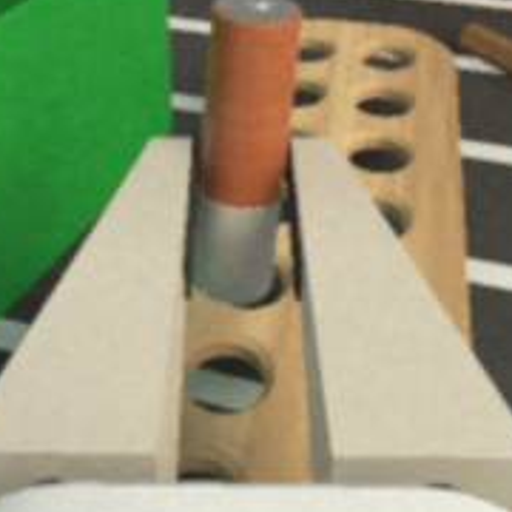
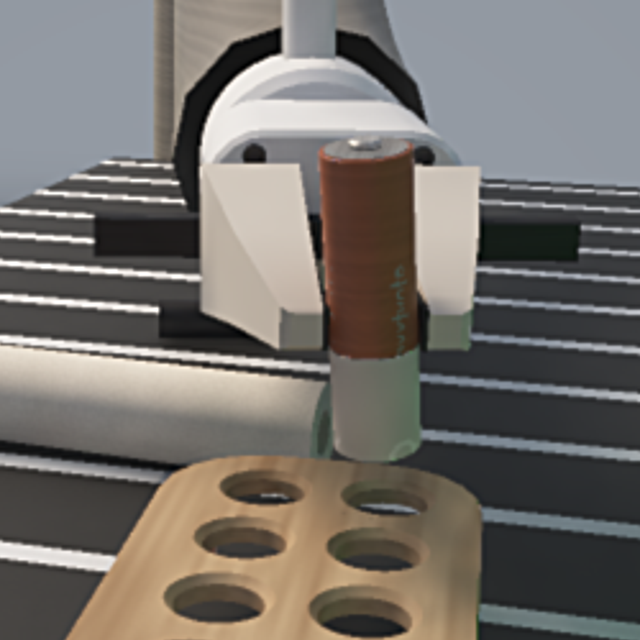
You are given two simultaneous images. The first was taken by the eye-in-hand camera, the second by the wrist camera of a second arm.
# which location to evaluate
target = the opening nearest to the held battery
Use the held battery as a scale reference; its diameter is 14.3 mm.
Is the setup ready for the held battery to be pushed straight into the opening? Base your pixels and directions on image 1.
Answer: No. Tilt the held battery's top 5.6° left and 5.8° to the near side, pivoting on its tip. Shift the held battery 1.2 mm left and 1.5 mm to the near side. Then slide it straight in.
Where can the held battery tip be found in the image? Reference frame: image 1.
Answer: (230, 277)
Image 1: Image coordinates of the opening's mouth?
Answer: (225, 370)
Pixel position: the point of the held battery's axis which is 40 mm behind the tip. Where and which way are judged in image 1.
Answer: (251, 64)
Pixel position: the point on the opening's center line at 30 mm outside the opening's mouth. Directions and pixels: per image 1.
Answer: (222, 236)
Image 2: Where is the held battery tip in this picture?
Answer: (377, 443)
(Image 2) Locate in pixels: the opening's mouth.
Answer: (377, 548)
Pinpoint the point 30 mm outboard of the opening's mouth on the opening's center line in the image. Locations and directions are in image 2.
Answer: (386, 382)
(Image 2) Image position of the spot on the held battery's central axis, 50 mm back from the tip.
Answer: (365, 147)
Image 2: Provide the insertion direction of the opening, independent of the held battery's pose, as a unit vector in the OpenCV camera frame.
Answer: [-0.02, 0.94, 0.33]
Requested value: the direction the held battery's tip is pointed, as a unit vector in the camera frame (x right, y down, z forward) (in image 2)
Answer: [0.08, 0.90, 0.43]
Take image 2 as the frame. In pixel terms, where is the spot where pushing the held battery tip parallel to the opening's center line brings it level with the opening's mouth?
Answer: (371, 552)
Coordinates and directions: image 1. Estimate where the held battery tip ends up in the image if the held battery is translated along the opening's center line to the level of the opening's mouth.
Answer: (231, 363)
